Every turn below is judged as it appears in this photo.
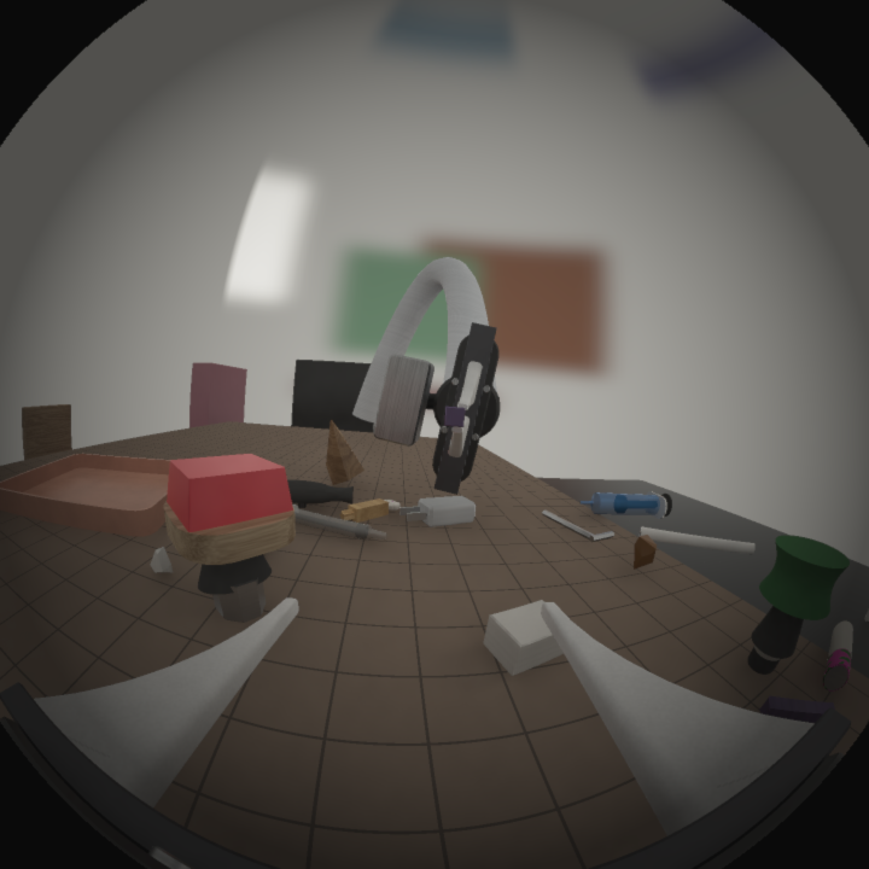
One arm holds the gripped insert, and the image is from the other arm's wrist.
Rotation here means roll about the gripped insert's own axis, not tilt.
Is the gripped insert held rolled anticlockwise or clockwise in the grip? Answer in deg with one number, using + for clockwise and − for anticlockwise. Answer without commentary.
-9
